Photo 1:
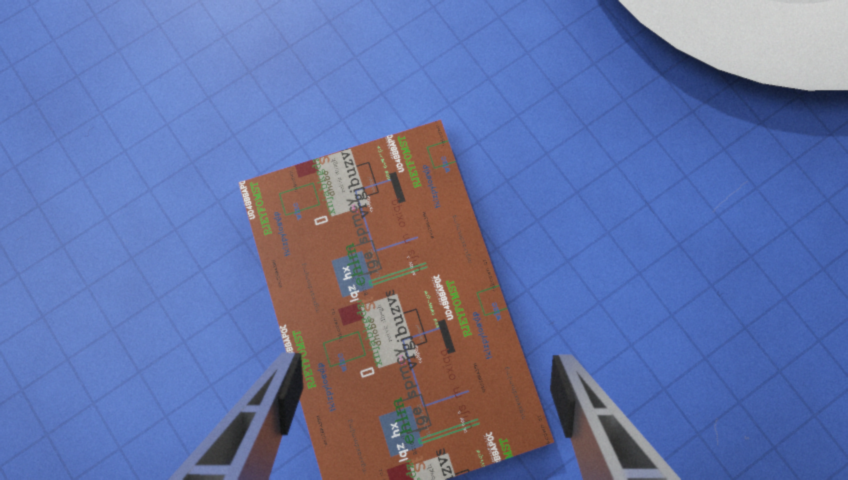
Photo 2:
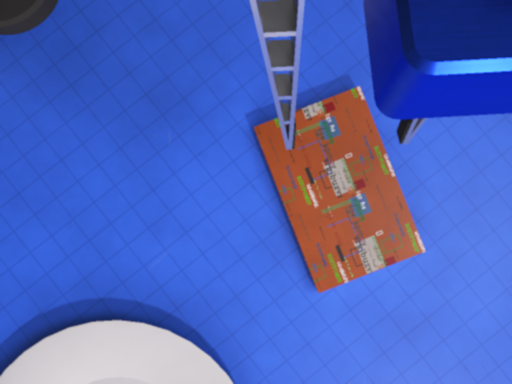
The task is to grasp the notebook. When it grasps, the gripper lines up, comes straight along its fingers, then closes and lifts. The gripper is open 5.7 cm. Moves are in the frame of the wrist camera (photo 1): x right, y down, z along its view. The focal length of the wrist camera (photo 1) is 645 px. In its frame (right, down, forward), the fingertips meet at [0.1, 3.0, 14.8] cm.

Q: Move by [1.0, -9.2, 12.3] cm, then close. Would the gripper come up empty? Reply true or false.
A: true

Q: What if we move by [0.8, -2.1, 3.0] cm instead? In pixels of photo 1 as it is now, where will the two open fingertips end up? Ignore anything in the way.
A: [351, 271] and [558, 273]

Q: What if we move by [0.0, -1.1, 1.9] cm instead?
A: [316, 311] and [536, 313]
